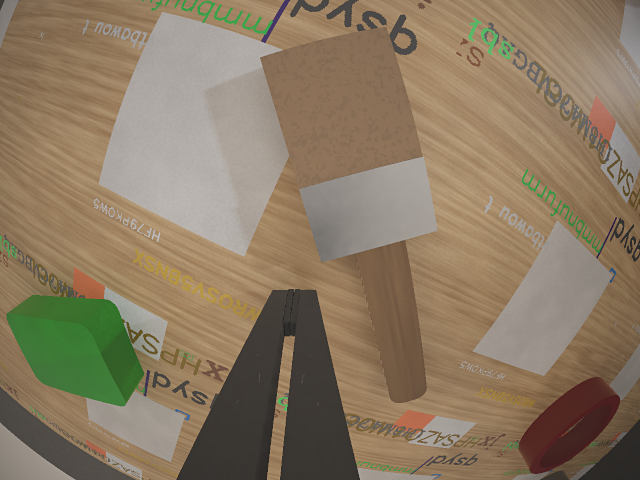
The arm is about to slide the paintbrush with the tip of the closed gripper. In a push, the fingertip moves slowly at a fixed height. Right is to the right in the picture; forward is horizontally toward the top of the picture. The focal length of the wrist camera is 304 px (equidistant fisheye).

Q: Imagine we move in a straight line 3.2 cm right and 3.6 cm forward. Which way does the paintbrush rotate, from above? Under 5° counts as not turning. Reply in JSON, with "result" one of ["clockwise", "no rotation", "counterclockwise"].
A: {"result": "no rotation"}

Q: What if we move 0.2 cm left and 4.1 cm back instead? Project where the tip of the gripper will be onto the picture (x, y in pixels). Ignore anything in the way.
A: (294, 371)

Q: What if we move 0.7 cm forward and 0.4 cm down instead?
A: (294, 273)

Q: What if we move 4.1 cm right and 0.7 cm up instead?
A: (403, 302)
